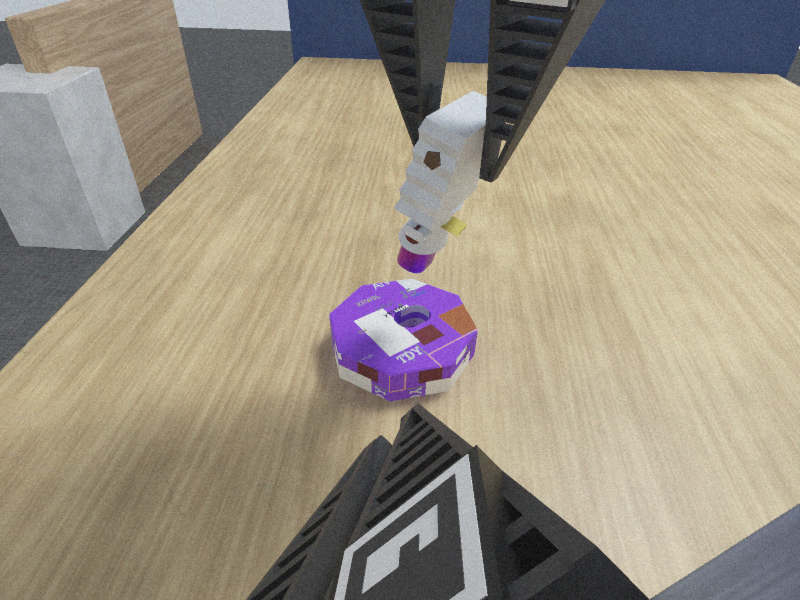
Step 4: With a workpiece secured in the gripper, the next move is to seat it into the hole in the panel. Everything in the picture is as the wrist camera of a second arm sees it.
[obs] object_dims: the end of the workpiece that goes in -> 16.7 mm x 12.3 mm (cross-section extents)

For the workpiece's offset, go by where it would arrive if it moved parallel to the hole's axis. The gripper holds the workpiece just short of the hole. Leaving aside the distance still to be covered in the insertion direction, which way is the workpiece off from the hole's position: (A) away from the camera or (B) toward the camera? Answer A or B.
B

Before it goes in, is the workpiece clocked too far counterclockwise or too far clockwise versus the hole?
counterclockwise

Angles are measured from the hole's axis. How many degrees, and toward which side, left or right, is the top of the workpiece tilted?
14 degrees, right

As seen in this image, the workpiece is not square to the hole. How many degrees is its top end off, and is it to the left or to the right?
14 degrees, to the right

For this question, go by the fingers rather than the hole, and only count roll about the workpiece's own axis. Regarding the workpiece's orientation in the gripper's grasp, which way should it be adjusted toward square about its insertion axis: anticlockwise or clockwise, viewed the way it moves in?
Clockwise

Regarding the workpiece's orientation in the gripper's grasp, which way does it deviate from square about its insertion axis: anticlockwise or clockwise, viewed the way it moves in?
Anticlockwise

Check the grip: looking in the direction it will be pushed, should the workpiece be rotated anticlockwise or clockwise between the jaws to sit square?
It should be rotated clockwise between the jaws.

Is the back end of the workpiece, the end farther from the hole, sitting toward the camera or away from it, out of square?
Toward the camera

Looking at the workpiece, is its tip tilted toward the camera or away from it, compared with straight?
away
